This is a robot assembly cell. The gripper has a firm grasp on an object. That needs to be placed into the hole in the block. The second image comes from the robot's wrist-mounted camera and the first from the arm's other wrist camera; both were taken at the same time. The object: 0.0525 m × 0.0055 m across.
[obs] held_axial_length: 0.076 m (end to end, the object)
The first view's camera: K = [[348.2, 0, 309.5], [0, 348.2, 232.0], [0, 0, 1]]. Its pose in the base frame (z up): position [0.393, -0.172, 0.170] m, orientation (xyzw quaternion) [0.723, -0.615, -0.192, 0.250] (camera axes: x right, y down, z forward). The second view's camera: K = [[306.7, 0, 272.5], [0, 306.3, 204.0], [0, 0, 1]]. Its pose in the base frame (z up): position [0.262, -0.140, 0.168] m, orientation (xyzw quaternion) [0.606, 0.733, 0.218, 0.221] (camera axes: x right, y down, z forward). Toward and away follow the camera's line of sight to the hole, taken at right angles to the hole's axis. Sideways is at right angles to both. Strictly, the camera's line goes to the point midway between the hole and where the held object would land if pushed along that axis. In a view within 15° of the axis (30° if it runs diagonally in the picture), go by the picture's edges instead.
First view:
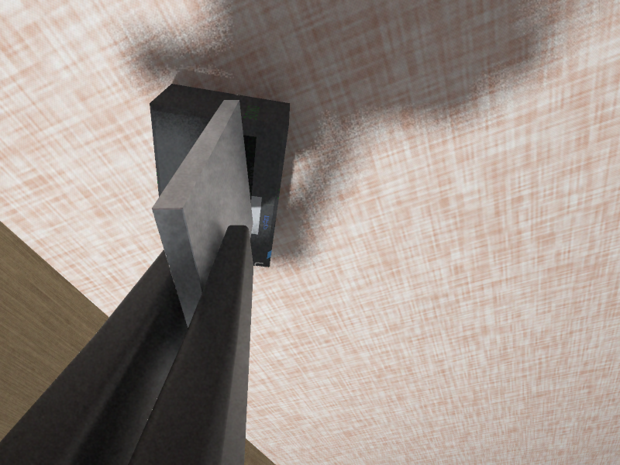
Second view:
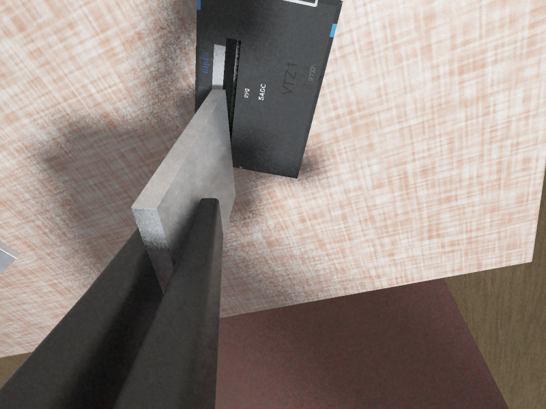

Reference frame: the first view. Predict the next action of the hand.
Tilt the object's back end 2° away from the camera, pivoting on its leading end. Twist it 10° clockwise, as seen from its back end. Shift the object 4.5 mm right and 16.1 mm away from the camera. Then push it straight in.
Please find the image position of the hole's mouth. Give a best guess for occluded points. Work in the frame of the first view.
(245, 191)
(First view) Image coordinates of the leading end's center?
(240, 167)
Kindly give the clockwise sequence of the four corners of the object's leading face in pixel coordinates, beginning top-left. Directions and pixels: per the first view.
(224, 99), (239, 99), (253, 222), (240, 223)
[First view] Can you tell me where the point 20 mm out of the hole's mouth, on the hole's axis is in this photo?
(239, 216)
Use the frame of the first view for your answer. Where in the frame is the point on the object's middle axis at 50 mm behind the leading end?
(217, 241)
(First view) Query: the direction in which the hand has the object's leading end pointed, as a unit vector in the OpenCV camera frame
[-0.03, -0.57, 0.82]
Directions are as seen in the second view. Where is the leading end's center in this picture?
(225, 148)
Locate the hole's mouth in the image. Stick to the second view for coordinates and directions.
(228, 104)
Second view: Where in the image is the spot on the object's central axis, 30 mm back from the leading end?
(210, 185)
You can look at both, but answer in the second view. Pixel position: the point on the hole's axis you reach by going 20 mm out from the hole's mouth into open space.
(219, 120)
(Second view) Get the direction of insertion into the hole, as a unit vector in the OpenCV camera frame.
[0.06, -0.59, 0.81]
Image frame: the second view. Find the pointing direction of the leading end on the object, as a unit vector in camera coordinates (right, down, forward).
[0.07, -0.62, 0.78]
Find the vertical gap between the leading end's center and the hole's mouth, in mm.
10.0 mm
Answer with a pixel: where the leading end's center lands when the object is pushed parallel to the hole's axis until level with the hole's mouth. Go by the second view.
(229, 139)
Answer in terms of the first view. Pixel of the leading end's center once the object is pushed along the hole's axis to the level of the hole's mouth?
(243, 157)
